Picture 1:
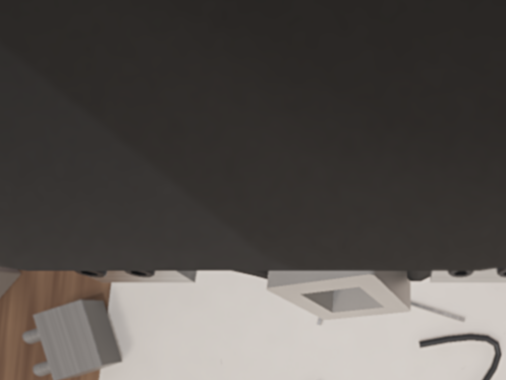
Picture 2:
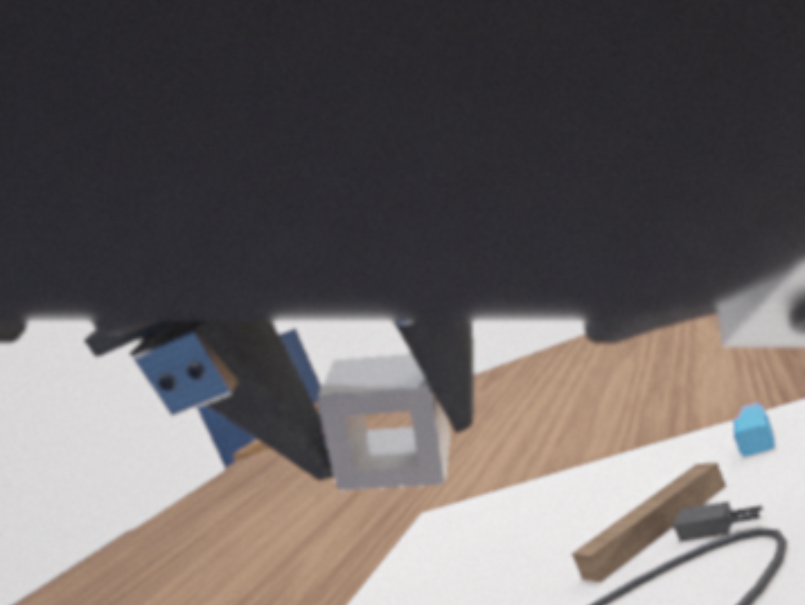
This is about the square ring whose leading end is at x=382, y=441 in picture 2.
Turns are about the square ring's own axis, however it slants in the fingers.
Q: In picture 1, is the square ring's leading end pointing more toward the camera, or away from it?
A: Away
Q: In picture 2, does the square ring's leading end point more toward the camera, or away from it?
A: Toward
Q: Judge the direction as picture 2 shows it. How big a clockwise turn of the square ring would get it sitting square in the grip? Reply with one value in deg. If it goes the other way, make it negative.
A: -17.9
